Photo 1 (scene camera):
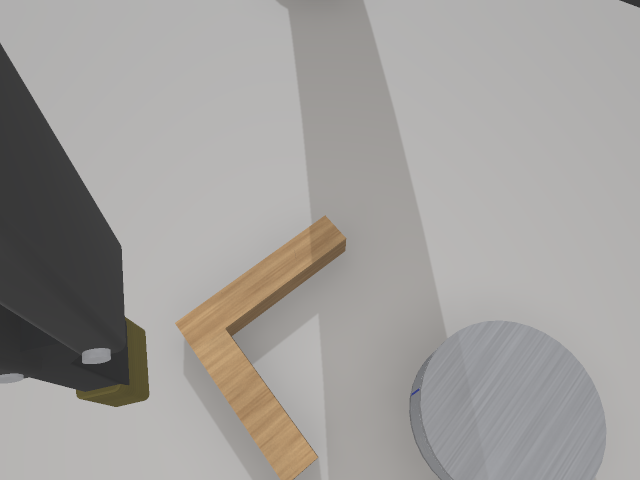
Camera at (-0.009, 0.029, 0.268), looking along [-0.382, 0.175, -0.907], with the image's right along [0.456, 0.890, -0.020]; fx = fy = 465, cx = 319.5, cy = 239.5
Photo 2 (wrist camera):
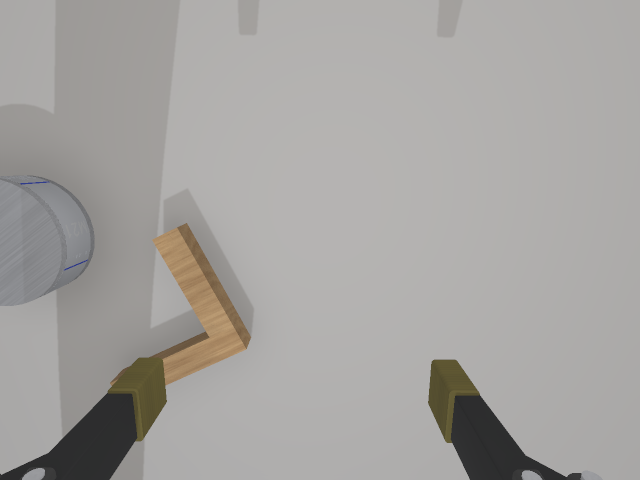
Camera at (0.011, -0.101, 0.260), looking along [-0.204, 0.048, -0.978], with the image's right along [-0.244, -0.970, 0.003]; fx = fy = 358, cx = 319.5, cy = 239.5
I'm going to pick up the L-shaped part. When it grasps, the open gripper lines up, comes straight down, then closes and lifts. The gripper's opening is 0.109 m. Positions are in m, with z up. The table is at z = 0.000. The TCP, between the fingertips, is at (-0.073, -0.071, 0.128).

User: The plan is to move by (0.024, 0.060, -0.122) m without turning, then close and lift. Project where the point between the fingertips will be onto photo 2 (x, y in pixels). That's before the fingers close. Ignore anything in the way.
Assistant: (219, 273)

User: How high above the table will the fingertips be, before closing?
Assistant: 0.006 m

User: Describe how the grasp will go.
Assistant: It's held firmly, and lifts cleanly.
